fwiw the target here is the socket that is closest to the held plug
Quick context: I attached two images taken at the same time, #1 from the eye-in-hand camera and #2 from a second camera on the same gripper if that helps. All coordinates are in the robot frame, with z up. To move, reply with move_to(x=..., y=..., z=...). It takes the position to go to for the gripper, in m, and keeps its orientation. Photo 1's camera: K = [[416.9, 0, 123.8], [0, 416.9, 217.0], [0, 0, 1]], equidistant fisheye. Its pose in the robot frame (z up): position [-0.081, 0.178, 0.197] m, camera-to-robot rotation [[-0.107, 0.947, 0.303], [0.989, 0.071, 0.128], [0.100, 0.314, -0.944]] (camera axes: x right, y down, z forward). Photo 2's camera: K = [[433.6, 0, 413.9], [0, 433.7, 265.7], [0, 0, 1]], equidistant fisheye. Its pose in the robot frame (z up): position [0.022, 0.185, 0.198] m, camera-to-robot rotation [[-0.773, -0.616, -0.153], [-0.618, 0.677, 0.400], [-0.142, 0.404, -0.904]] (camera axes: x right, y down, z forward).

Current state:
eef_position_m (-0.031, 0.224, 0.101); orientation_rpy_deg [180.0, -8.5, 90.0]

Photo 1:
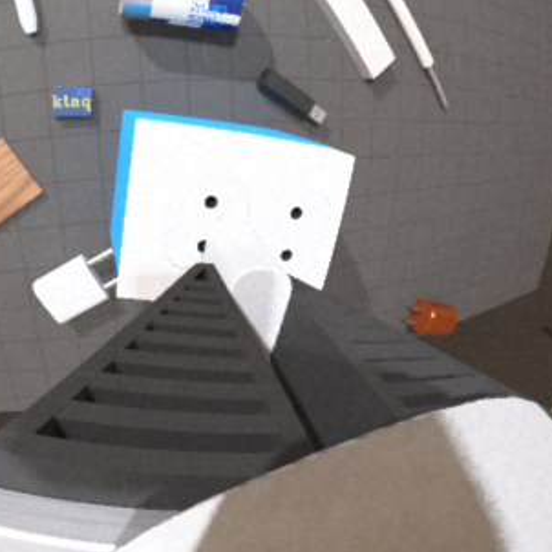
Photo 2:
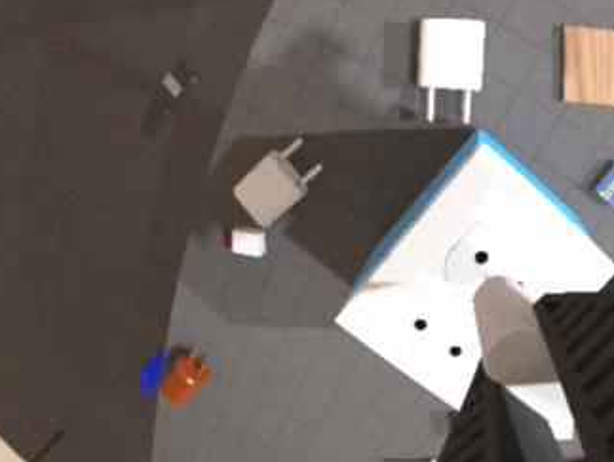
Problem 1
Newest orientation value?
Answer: [180.0, -8.5, 90.0]
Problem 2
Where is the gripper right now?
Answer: (-0.031, 0.224, 0.101)
